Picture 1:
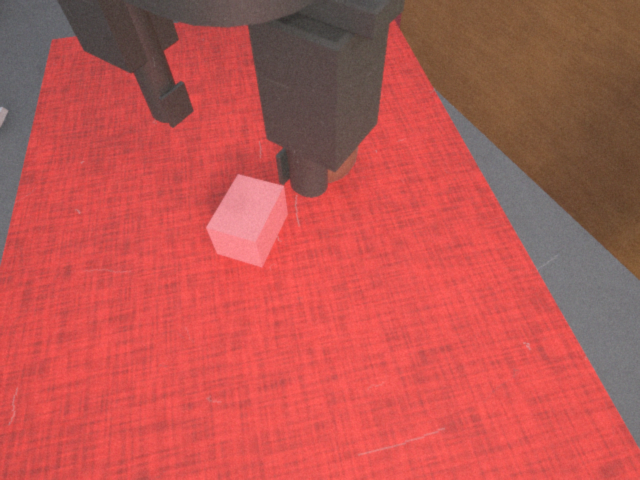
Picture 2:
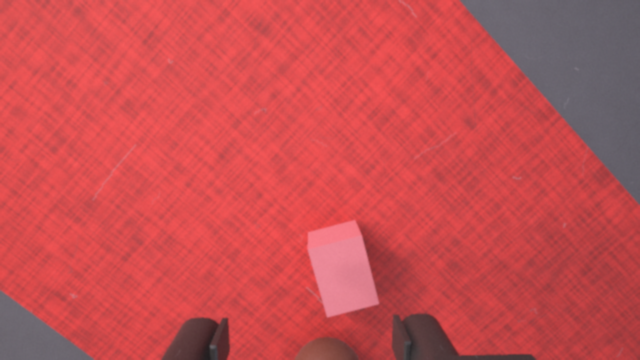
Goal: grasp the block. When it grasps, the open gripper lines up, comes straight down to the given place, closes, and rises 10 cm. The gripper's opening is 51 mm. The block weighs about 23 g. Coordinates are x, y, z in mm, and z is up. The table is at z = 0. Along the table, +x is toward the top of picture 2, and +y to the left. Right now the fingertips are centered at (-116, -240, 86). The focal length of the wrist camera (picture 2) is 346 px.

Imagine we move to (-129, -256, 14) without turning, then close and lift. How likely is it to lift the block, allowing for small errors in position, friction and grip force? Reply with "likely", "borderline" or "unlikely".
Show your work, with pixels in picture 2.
Open fingertips: (291, 269) and (388, 268)
Their height above the table: 14 mm
Way in: clear.
The fingers overlap it by 12 mm from their tips.
Width at the pads: 30 mm
Once gripped, the pads press on it about 10° from head-on.
Weight: about 23 g
Center of mass: (341, 266), 1 mm horizontally from the middle of where it's gripped
The pads can hold that.
Answer: likely
